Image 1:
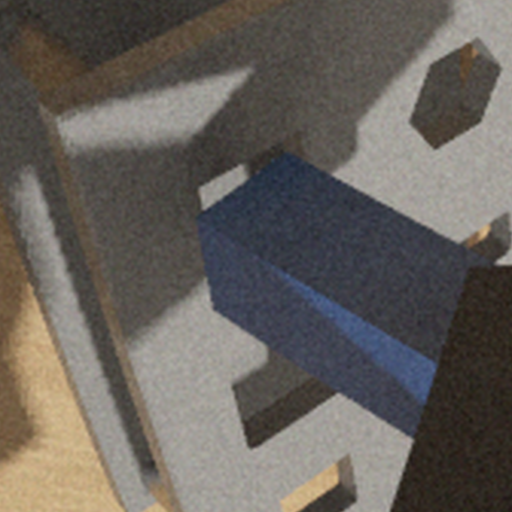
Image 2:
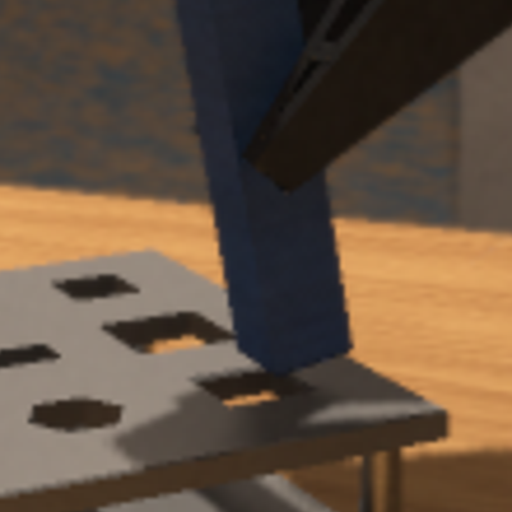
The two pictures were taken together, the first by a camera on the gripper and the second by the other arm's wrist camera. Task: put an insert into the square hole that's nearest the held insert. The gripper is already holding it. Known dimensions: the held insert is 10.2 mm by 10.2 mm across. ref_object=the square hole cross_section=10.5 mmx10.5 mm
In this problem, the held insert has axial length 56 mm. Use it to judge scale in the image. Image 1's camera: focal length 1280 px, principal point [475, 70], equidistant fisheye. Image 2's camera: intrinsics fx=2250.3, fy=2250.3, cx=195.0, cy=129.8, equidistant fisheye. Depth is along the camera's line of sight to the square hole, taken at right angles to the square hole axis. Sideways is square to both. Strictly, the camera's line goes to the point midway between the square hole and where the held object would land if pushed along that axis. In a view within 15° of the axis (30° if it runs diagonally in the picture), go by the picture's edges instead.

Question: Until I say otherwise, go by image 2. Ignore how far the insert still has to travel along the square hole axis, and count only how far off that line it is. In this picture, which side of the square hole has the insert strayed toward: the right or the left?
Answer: It has strayed toward the right.
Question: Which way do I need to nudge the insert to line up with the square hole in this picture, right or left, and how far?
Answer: Left, 5.1 mm
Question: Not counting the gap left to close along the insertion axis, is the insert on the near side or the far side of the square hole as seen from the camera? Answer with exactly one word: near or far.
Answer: near
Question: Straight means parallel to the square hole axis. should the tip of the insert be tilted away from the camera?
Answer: no
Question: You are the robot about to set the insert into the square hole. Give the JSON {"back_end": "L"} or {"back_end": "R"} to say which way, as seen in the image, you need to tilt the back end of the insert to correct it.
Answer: {"back_end": "R"}
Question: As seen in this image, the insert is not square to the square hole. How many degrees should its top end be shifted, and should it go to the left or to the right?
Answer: 9 degrees, to the right
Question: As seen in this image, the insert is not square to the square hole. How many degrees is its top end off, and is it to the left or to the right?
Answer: 9 degrees, to the left
